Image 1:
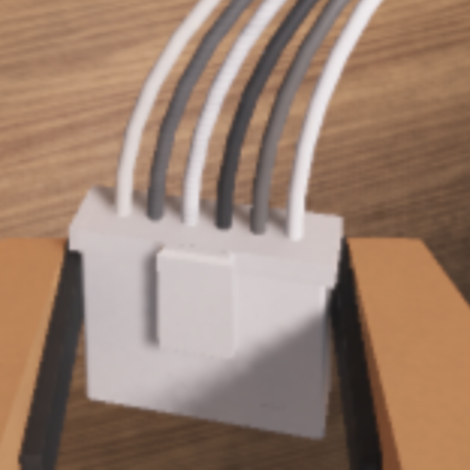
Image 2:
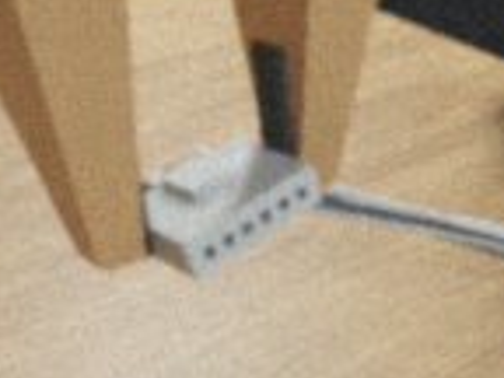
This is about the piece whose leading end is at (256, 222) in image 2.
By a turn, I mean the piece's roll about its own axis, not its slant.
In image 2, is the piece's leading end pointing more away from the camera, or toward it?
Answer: Toward

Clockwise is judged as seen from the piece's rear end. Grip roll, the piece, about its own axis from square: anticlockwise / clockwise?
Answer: Clockwise

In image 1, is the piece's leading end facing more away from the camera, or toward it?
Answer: Away
